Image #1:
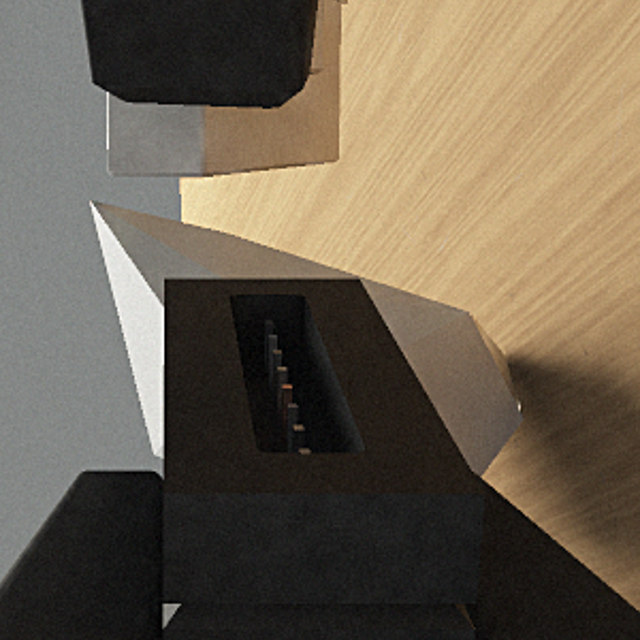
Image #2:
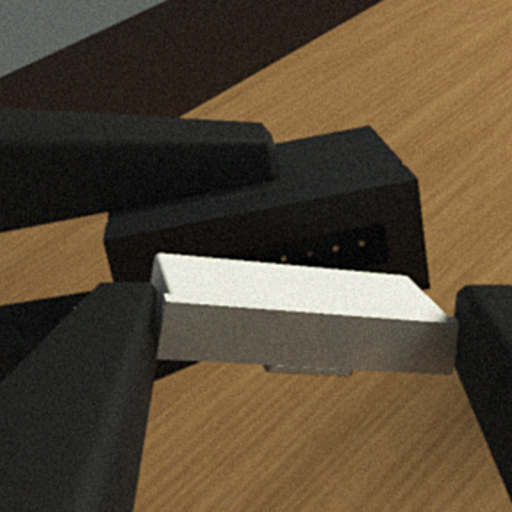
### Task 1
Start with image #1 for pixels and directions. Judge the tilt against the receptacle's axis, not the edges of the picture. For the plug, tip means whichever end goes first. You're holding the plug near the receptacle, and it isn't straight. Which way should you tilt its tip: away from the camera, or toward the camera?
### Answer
away

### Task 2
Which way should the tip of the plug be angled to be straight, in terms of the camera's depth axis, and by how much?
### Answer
Away from the camera, 8°

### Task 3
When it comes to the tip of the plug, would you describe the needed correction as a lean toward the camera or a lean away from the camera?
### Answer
Away

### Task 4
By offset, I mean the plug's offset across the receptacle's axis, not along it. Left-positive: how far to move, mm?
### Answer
-4 mm

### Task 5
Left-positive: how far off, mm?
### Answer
4 mm

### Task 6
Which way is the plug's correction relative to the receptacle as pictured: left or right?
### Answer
Right
